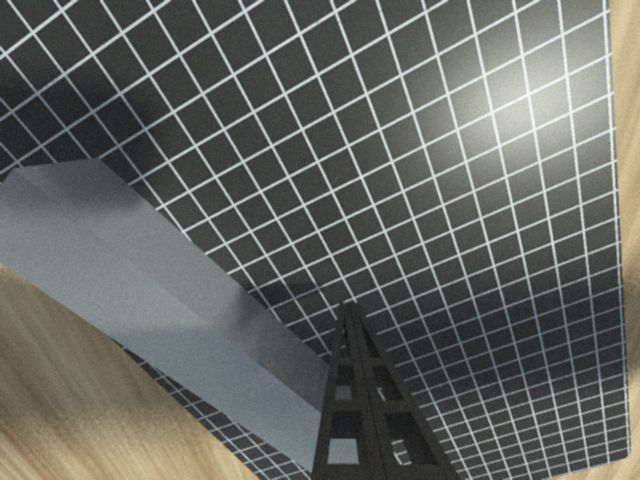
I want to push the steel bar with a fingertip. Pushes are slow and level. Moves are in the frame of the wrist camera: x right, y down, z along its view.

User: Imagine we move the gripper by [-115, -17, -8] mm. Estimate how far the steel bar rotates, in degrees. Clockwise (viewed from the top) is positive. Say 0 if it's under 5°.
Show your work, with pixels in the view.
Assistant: The push goes from [348, 307] to [15, 264].
In the view, it goes mostly left.
The center of mass is at [241, 353]. Projected to the push's height, it's at [239, 360].
The push's line passes above the center of mass.
Pushing left, above the center of mass, turns it counterclockwise.
Answer: -21

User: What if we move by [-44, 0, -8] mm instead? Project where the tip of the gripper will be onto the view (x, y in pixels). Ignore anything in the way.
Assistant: [221, 313]

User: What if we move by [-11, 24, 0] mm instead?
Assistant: [319, 372]

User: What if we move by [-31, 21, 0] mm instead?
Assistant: [265, 364]
